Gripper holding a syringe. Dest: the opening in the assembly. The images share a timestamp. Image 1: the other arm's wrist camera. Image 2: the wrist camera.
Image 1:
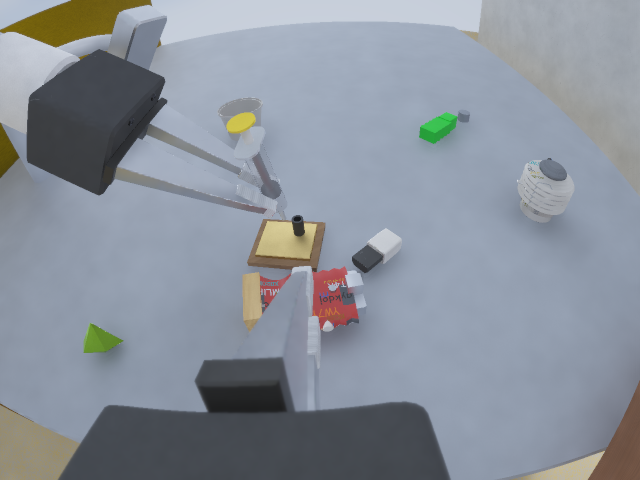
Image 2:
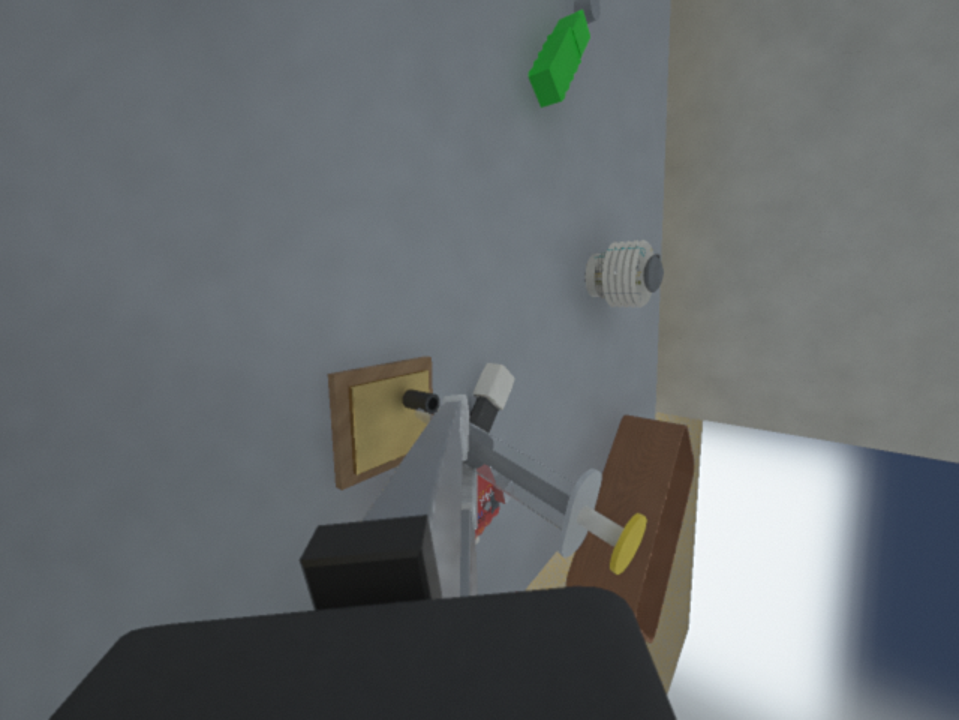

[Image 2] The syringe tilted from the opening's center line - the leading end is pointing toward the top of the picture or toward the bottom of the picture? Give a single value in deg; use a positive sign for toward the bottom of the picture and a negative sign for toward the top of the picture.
-13

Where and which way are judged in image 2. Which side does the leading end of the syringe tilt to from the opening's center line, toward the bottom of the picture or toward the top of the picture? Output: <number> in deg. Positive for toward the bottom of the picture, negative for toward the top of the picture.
-13

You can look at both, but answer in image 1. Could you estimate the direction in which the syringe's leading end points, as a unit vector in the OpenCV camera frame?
[0.18, 0.53, 0.83]

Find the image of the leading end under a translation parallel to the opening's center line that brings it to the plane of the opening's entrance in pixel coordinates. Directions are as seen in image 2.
(416, 412)

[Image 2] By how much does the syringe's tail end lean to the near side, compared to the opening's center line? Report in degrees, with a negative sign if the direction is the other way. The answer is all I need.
1

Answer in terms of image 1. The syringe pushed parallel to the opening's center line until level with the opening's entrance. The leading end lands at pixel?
(284, 219)

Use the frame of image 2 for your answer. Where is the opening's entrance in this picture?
(432, 403)

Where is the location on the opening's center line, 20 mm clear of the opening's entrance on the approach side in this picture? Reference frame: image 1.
(294, 198)

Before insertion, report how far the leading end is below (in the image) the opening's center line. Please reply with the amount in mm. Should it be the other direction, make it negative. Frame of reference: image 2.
5

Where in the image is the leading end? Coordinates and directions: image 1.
(284, 218)

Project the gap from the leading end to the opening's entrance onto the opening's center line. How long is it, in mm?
1 mm

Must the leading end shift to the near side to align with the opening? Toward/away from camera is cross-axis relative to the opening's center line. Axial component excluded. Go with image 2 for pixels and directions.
no

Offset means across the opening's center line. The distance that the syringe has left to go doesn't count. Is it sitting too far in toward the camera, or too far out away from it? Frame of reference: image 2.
Too far in toward the camera

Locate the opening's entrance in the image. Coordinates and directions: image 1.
(297, 218)

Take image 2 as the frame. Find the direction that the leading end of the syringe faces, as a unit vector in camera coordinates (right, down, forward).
[-0.71, -0.30, 0.64]

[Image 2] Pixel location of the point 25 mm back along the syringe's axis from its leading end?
(460, 439)

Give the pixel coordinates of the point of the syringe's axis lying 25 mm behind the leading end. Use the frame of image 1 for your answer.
(274, 197)

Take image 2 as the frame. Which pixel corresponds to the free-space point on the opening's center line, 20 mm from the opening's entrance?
(469, 412)

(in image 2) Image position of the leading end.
(418, 412)

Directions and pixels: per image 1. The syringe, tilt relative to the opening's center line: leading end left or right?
right

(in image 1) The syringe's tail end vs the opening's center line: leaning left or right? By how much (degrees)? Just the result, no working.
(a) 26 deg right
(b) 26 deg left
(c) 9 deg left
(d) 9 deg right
c
